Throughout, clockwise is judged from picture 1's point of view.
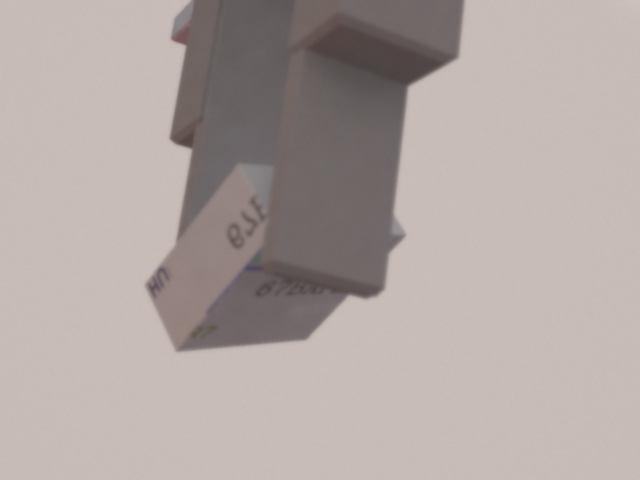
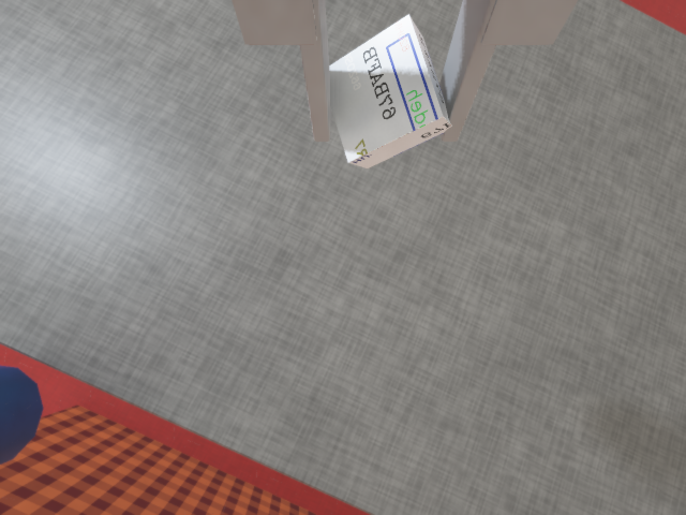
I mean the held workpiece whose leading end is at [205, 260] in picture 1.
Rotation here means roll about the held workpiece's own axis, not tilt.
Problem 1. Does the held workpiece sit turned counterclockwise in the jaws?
Yes
